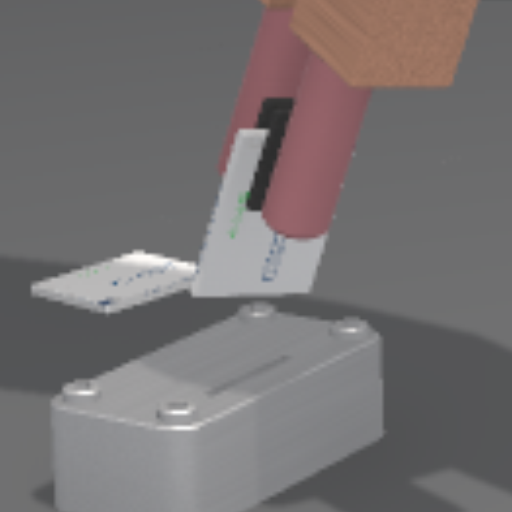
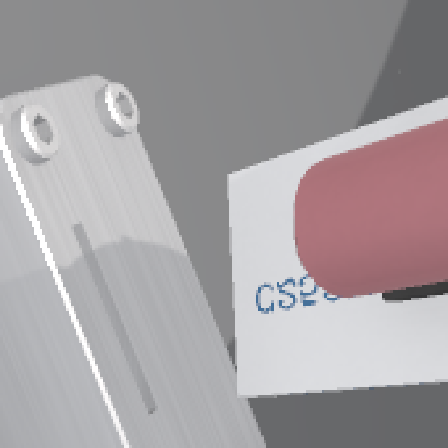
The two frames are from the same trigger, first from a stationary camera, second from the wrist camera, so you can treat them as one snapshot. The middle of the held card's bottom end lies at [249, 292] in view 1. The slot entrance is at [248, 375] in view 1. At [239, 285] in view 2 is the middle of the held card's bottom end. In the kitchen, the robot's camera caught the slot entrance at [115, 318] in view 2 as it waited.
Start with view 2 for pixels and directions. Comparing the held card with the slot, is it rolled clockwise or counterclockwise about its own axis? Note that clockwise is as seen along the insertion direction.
Clockwise
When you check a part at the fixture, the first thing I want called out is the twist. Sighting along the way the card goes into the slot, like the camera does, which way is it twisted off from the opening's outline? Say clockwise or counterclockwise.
clockwise
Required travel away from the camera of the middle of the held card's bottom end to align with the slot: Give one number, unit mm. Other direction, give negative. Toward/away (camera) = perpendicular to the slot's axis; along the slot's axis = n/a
+0.6
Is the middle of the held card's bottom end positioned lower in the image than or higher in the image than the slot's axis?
Lower
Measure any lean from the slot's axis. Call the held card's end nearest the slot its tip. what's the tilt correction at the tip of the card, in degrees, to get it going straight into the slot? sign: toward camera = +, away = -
+21°
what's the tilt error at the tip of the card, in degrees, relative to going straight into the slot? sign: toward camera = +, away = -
-21°
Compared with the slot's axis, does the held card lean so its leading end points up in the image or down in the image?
Up
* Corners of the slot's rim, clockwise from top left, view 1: [200, 394], [282, 355], [293, 357], [212, 396]
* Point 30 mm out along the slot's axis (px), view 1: [240, 207]
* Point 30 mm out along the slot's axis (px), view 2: [399, 228]
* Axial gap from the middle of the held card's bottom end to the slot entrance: 14.7 mm
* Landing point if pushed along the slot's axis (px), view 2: [114, 324]
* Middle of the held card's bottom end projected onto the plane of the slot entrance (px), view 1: [253, 375]
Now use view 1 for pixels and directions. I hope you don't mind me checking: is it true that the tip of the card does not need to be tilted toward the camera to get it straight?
No
